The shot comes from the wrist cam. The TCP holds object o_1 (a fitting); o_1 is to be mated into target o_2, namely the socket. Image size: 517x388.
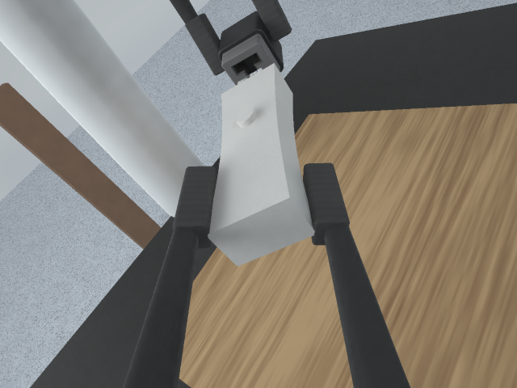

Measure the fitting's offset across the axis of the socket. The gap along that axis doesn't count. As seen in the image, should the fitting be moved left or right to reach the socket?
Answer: Left
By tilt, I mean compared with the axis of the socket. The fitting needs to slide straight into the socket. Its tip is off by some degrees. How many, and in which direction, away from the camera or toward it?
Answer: 5 degrees, away from the camera.
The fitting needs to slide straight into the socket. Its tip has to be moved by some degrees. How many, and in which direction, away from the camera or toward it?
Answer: 5 degrees, toward the camera.
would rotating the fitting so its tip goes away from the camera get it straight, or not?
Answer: no
